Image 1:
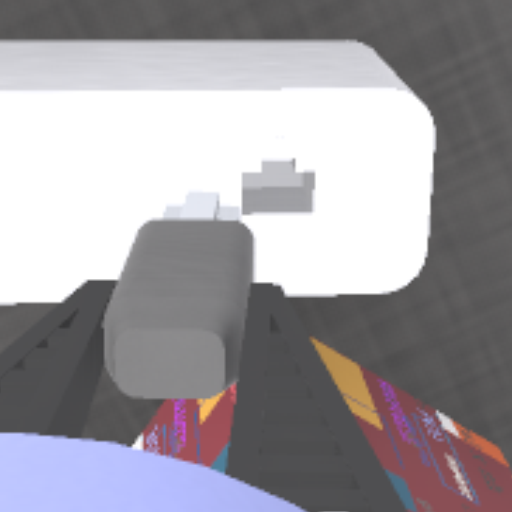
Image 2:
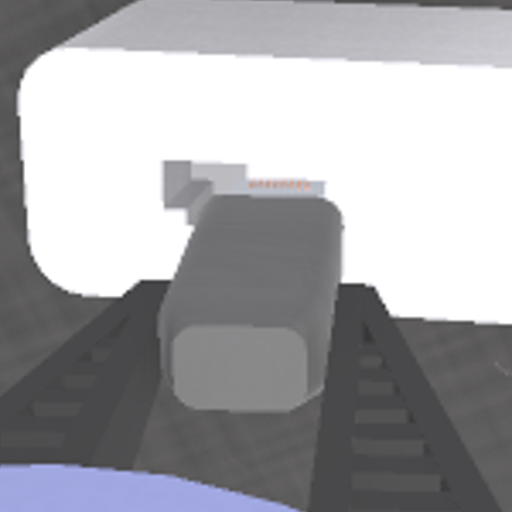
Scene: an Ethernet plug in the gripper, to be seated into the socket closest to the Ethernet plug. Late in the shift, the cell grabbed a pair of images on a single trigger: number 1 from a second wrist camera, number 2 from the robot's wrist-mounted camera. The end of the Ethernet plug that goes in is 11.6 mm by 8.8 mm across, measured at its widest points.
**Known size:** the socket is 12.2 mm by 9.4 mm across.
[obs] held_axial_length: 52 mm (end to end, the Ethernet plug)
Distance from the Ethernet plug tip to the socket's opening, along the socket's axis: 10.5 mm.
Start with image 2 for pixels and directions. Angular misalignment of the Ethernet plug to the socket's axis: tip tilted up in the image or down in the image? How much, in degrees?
up, 0.6 degrees
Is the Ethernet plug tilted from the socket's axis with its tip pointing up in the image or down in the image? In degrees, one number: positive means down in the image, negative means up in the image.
-0.6
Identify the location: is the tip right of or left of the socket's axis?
right
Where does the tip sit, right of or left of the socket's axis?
right
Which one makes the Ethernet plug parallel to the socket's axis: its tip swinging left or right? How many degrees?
right, 7.2 degrees
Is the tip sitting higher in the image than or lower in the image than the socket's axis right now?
higher
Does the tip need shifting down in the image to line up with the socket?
yes
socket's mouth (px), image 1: [278, 193]
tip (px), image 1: [203, 224]
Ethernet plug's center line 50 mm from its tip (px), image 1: [171, 357]
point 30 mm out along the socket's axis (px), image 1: [299, 255]
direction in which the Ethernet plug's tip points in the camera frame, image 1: [0.02, -0.38, 0.93]
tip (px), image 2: [281, 203]
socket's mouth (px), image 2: [205, 187]
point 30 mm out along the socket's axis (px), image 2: [142, 259]
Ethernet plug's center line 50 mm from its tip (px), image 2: [241, 360]
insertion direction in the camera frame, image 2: [0.14, -0.36, 0.92]
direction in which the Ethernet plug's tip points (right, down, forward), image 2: [0.02, -0.38, 0.93]
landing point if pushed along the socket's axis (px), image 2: [296, 180]
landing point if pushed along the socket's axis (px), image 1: [200, 204]
